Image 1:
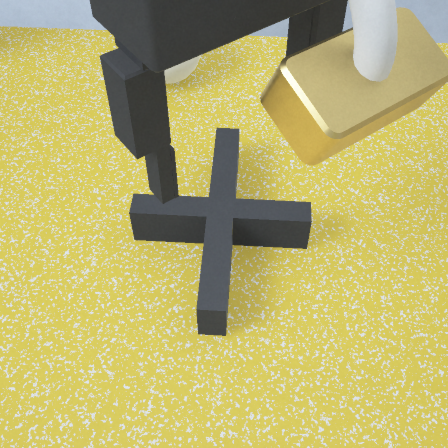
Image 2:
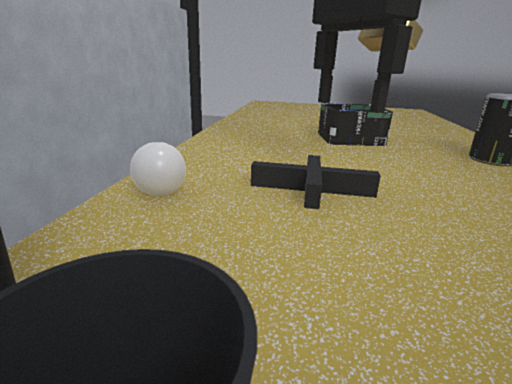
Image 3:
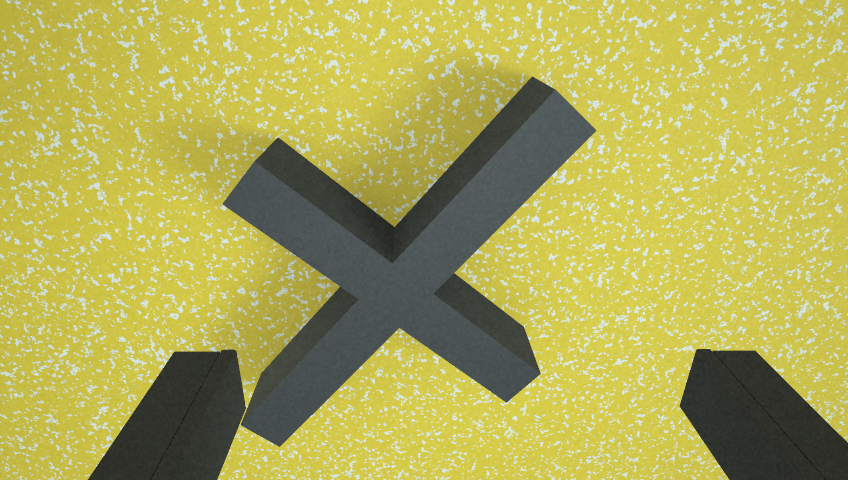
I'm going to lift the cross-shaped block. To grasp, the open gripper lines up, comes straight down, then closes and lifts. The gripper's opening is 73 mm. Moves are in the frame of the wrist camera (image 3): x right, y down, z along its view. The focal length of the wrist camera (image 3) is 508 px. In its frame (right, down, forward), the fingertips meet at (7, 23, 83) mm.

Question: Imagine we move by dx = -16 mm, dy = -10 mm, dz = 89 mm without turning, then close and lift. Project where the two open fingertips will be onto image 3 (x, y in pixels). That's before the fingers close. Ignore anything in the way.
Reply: (288, 277) and (504, 278)

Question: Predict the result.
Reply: It's held firmly, and lifts cleanly.

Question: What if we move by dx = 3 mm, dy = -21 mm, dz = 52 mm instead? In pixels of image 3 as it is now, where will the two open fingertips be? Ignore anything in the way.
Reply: (323, 246) and (597, 247)

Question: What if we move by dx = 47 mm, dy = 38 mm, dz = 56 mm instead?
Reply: (489, 462) and (752, 459)

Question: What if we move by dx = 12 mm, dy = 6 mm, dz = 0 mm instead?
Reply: (318, 418) and (760, 415)
